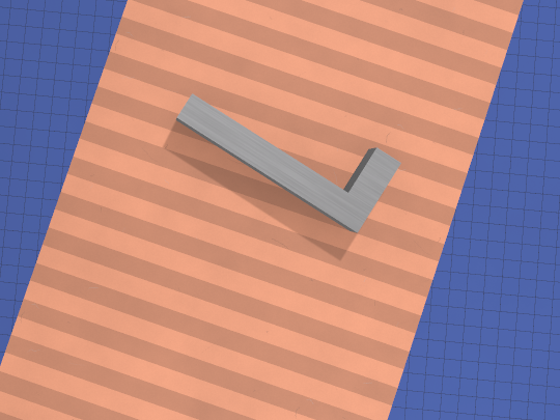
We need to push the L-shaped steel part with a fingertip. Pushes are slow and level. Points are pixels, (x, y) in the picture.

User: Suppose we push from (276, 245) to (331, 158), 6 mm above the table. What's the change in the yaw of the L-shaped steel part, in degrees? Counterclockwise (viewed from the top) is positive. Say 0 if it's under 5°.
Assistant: 28
